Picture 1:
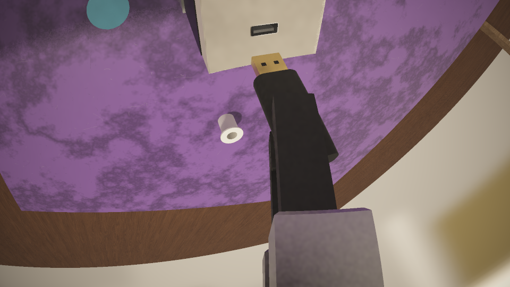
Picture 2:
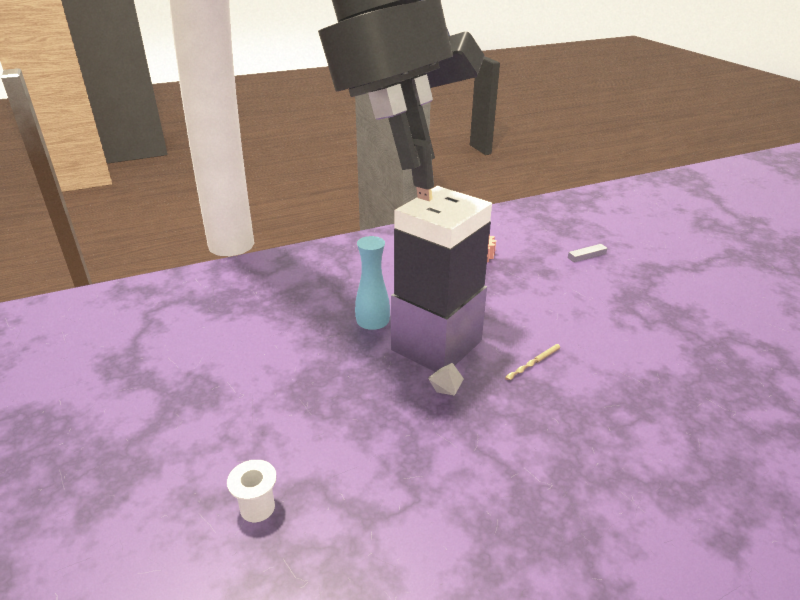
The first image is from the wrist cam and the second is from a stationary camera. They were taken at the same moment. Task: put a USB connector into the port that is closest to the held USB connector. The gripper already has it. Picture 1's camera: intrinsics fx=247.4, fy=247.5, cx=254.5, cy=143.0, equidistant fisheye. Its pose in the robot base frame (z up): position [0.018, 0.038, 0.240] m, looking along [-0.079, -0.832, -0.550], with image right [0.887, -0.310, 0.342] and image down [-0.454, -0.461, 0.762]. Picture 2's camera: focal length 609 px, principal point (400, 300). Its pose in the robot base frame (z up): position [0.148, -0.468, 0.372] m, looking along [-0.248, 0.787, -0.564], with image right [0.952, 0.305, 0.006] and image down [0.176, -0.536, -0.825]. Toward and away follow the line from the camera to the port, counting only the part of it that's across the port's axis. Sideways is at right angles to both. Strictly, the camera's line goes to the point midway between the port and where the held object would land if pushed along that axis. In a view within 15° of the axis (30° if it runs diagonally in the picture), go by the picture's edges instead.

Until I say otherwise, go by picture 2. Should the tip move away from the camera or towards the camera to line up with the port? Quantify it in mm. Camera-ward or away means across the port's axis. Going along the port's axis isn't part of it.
away, 3 mm
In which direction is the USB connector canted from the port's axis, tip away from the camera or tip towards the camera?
away
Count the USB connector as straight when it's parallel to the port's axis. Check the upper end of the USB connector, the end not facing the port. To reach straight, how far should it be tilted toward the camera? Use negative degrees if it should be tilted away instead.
-6°
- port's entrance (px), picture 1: (264, 29)
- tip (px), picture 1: (264, 58)
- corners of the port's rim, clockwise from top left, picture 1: (251, 26), (277, 22), (277, 32), (251, 36)
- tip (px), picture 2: (425, 198)
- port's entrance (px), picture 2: (433, 210)
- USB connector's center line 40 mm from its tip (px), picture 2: (420, 153)
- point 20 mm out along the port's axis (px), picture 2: (434, 188)
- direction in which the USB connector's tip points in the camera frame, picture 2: [0.12, 0.76, 0.64]
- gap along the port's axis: 12 mm
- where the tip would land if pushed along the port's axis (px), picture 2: (424, 212)
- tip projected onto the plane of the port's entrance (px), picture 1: (255, 44)
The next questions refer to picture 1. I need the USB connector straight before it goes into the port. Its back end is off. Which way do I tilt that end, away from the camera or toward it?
Toward the camera.
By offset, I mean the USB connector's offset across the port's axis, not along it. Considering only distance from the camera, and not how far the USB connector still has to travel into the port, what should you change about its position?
Move it closer to the camera
